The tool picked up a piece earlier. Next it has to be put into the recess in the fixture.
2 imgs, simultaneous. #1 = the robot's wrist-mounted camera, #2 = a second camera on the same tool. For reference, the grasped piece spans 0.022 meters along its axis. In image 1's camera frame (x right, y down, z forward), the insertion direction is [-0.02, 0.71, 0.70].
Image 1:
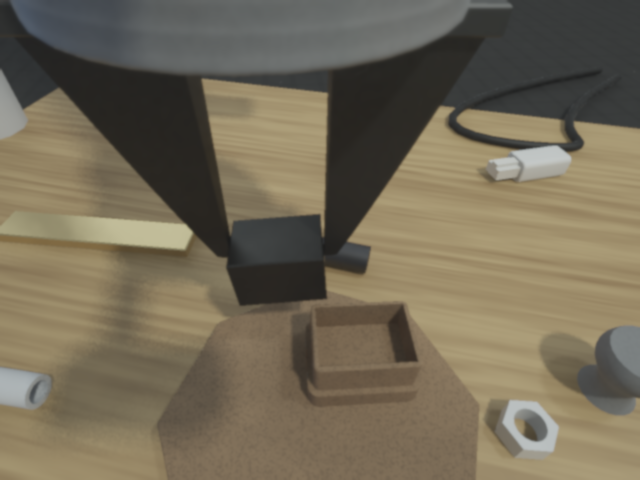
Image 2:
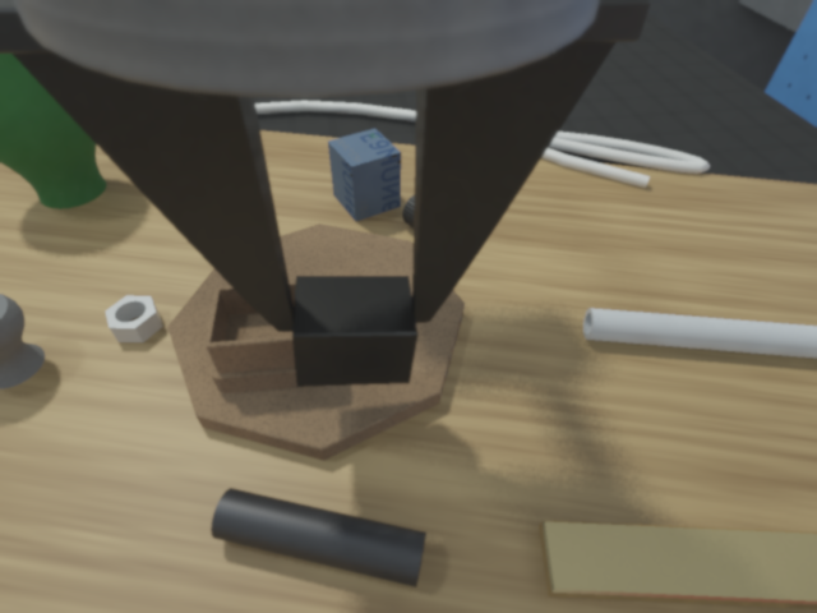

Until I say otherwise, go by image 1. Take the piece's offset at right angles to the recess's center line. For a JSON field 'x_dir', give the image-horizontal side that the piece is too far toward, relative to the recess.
left

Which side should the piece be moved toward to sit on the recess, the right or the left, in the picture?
right

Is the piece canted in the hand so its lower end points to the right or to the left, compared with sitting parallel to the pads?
right

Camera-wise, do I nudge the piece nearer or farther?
nearer

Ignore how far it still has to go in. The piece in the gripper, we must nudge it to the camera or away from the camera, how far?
To the camera, 19.7 mm.

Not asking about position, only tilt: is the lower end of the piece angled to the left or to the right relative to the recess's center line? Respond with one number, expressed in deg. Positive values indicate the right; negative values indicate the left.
5

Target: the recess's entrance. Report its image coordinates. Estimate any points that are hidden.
(363, 333)

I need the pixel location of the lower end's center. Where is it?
(284, 279)

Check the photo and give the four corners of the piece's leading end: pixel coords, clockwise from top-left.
(246, 261), (322, 255), (326, 299), (241, 305)

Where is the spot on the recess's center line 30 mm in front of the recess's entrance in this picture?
(374, 275)

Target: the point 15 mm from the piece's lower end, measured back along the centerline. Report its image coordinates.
(278, 251)

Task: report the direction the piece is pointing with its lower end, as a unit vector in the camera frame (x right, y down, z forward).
[0.07, 0.70, 0.71]

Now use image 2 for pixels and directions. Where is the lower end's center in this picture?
(353, 355)

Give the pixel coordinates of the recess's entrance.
(266, 310)

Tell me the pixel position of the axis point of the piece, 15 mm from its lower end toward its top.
(354, 319)

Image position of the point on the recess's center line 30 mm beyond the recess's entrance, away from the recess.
(245, 236)

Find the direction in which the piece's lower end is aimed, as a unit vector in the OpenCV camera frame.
[-0.10, 0.69, 0.71]

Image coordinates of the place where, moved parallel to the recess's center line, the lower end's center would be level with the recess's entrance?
(353, 360)

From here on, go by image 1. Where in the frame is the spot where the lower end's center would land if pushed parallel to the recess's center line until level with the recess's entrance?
(284, 283)
